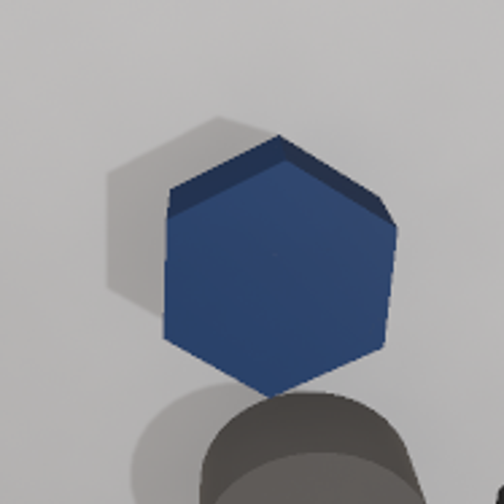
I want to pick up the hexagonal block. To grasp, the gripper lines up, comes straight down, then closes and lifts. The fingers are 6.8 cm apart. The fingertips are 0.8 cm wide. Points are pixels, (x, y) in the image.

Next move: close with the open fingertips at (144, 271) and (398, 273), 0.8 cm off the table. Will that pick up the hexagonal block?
Yes.
